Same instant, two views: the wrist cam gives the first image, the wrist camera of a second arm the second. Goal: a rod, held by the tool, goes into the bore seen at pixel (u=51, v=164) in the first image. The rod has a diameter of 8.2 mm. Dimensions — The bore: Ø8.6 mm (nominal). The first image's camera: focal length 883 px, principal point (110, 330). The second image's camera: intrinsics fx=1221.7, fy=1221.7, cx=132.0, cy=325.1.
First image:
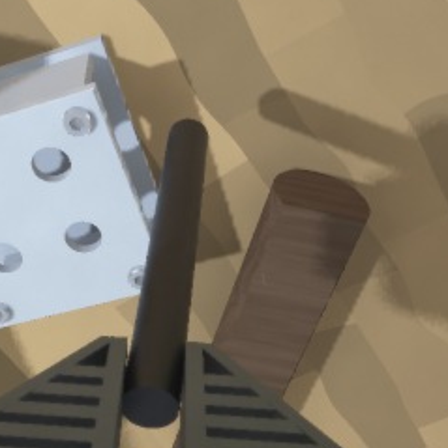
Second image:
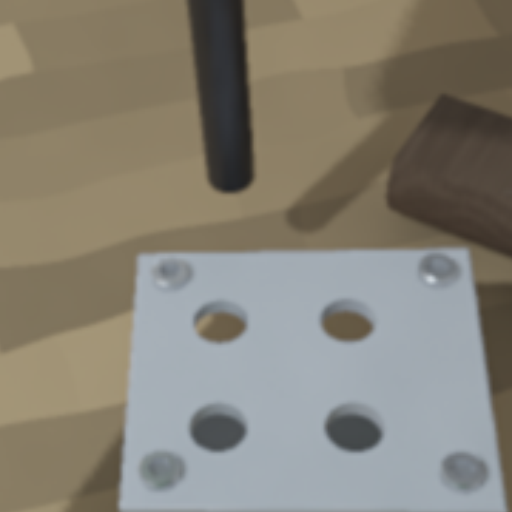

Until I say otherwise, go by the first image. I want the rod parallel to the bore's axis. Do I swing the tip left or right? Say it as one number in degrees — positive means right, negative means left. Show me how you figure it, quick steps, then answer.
Tip at (188, 137)
50 mm back along its center line: (167, 285)
If it were straight, that would be at (194, 286)
The difference has a component of 27.2 px left
At about 6.2 px/mm, that's 27.2 / 6.2 = 4.4 mm
Its rear end leans asin(4.4 / 50) = 5° that way, so its tip points right
Answer: -5
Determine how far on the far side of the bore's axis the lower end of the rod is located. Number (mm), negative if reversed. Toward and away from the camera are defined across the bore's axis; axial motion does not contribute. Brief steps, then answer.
The first image: tip at (188, 137), bore at (51, 164)
The second image: tip at (230, 174), bore at (220, 321)
Let g be the gap along the axis, d the offset away from the first image's camera, and s the offset to the right in the first image
s ≈ 28.0 mm
In the first image it looks -11.2 mm out along the axis: 0.51 g + 0.85 d - 0.12 s = -11.2
In the second image it looks 24.7 mm out along the axis: 0.62 g - 0.35 d + 0.7 s = 24.7
Solving: g = 2.3 mm, d = -10.6 mm
Answer: -10.6
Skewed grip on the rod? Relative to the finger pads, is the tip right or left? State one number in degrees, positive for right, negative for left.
3
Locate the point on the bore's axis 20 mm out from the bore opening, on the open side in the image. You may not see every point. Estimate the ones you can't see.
(41, 216)
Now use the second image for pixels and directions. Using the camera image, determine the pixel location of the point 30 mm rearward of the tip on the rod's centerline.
(219, 43)
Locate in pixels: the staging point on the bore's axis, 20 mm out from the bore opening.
(215, 234)
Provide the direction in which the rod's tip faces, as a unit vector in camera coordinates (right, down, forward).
[0.12, 0.55, 0.83]
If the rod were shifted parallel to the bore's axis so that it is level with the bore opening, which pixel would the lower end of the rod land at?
(231, 184)
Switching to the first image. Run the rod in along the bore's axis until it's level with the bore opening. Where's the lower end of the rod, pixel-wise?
(188, 131)
